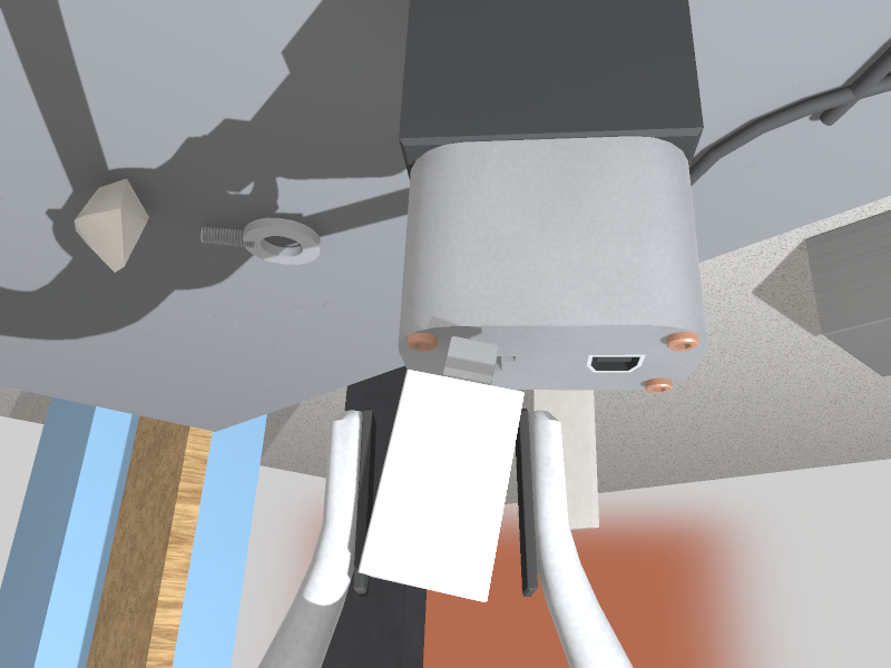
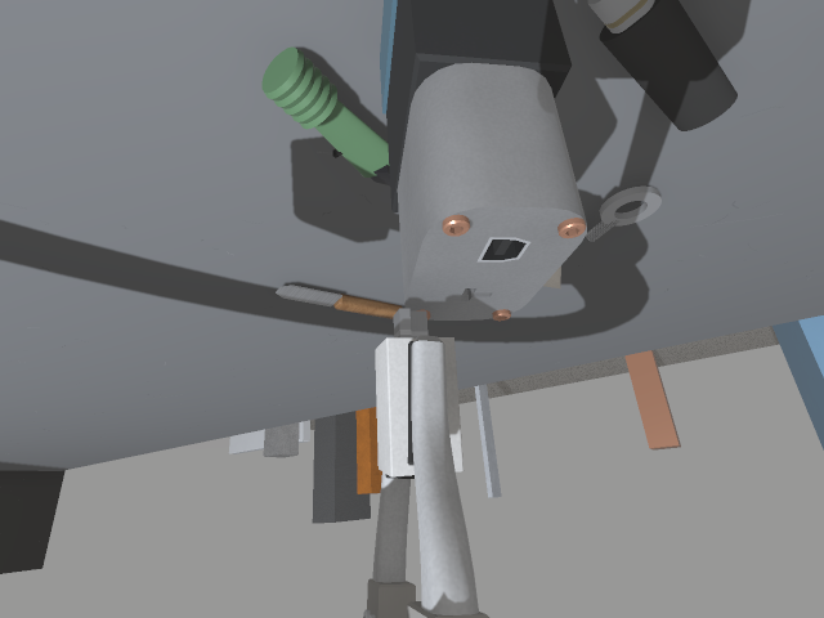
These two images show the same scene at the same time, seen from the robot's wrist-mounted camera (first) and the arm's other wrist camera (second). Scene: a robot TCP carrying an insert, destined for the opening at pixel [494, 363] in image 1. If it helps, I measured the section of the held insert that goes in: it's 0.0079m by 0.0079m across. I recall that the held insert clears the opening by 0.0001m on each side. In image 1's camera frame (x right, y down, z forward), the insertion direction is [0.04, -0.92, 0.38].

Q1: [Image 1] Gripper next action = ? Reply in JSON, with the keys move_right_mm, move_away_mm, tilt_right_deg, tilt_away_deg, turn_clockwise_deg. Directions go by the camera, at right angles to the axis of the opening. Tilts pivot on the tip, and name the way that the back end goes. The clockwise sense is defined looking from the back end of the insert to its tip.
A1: {"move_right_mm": 3.6, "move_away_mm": 17.4, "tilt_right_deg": 10, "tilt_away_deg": -1, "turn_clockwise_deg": -5}
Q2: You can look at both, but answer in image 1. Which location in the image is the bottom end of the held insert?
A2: (475, 348)
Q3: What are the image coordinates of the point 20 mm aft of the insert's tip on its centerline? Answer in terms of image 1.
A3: (450, 463)
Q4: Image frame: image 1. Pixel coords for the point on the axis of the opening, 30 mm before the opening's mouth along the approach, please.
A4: (492, 522)
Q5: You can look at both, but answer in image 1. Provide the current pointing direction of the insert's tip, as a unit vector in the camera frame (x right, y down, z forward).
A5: [0.21, -0.91, 0.35]
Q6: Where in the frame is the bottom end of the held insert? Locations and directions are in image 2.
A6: (411, 311)
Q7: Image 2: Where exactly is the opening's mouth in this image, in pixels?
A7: (476, 294)
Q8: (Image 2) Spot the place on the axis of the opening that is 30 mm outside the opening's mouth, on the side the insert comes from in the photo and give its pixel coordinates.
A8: (492, 408)
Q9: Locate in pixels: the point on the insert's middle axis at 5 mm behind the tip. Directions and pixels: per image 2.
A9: (411, 330)
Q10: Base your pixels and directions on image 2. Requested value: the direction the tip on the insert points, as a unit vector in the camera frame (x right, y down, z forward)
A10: [-0.05, -0.97, 0.24]
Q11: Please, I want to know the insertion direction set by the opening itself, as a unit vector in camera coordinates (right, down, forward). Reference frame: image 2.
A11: [-0.06, -0.92, 0.40]
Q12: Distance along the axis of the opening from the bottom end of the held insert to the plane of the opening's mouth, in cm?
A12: 0.4 cm
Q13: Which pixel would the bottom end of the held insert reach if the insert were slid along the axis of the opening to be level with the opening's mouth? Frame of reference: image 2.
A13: (410, 299)
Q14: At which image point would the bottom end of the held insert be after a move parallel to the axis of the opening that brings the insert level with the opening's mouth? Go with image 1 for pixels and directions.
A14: (475, 328)
